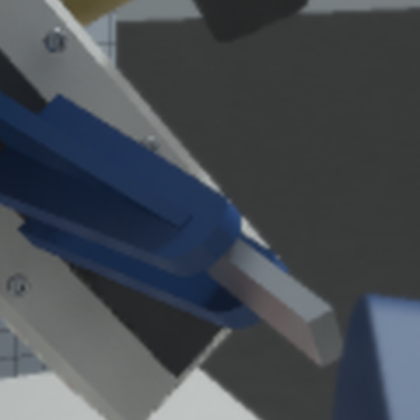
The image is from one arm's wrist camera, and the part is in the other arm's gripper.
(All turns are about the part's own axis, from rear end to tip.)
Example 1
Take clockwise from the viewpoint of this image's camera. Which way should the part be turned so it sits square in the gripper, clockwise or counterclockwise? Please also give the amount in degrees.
counterclockwise, 19°
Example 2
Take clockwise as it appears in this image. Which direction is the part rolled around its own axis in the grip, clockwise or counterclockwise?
clockwise
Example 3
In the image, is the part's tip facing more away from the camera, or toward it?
toward
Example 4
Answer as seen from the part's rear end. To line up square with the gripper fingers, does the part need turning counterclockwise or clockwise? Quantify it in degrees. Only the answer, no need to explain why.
clockwise, 19°
